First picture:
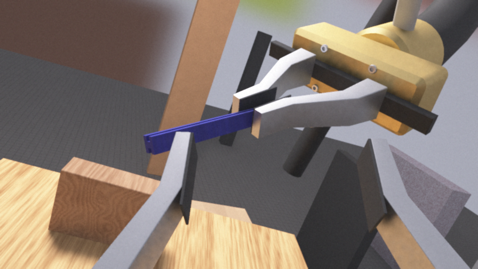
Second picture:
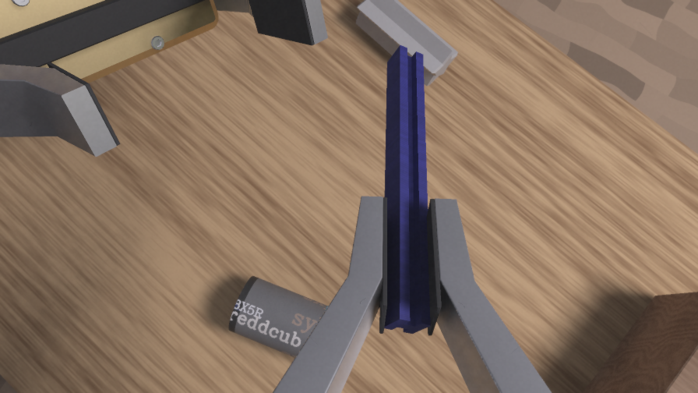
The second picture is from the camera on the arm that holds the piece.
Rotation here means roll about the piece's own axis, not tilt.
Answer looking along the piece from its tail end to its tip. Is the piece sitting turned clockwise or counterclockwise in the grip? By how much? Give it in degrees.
Clockwise, 26 deg
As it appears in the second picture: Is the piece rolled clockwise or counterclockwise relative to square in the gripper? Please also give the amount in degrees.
Clockwise, 26 deg
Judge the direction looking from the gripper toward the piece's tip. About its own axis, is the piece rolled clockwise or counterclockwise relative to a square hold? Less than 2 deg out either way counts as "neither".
Clockwise
